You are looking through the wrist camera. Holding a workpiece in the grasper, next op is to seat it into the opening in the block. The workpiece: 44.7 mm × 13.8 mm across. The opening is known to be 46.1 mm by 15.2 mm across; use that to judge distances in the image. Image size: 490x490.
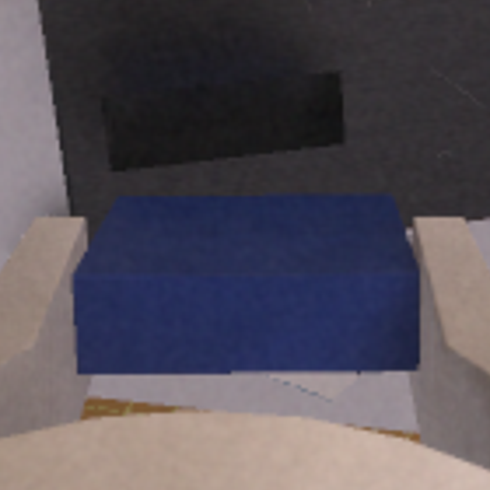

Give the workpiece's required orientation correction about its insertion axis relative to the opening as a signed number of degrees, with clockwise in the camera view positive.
-4.0°
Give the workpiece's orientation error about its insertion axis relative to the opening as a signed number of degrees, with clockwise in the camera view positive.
4.0°
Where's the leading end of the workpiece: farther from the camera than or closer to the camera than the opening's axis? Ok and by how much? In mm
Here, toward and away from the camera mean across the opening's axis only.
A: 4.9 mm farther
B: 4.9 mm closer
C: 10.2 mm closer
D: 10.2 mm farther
D
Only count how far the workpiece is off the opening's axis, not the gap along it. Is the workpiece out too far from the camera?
Yes
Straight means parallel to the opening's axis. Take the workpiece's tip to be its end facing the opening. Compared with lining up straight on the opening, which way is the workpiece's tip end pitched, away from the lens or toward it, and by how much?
Away from the lens, 6.4°
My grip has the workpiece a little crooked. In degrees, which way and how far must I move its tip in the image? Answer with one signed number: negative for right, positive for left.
6.6°
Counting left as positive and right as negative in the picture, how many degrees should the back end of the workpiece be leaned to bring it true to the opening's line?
-6.6°
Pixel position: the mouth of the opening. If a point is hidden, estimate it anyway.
(225, 121)
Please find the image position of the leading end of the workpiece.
(255, 235)
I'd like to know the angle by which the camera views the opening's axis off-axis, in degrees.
18.3 degrees
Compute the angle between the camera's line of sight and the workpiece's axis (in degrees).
20.1 degrees
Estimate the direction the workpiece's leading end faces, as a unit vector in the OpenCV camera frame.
[0.00, -0.18, 0.98]
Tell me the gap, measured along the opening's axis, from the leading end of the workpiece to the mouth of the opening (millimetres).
30.7 mm
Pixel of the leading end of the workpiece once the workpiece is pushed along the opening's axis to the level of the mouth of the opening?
(239, 168)
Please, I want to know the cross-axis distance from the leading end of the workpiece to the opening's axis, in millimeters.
10.2 mm
